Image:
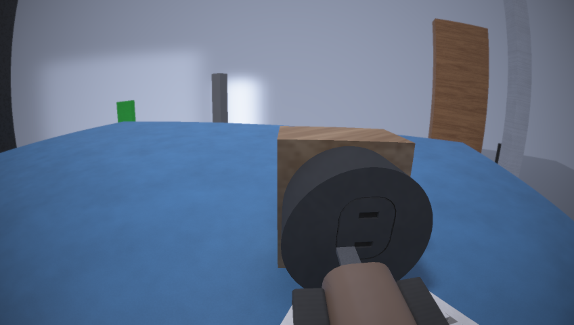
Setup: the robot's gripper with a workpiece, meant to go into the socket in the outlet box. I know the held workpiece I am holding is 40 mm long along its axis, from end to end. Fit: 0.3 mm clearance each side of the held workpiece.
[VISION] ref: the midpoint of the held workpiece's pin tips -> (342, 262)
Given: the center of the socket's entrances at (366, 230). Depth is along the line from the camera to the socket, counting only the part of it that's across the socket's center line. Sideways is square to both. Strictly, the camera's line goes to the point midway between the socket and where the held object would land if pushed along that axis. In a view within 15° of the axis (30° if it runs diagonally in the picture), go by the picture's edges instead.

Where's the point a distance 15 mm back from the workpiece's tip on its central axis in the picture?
(351, 293)
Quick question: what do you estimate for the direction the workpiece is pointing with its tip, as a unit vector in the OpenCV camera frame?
[0.00, -0.28, 0.96]
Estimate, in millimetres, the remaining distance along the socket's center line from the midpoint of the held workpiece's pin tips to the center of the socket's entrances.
7.9 mm
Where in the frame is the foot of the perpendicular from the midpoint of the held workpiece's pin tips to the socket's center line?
(372, 242)
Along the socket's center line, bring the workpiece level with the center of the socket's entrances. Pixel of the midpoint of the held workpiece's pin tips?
(338, 249)
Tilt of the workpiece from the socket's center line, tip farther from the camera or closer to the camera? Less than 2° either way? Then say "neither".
neither
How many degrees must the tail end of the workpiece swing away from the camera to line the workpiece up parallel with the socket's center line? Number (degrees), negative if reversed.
0
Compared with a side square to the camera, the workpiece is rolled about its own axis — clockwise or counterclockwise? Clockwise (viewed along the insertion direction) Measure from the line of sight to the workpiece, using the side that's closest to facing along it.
Clockwise
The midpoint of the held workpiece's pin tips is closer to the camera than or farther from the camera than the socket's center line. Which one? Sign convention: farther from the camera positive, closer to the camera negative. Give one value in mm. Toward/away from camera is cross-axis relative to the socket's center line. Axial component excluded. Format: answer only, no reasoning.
2.9
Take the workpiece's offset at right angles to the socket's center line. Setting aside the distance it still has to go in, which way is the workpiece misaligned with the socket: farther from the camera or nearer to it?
Farther
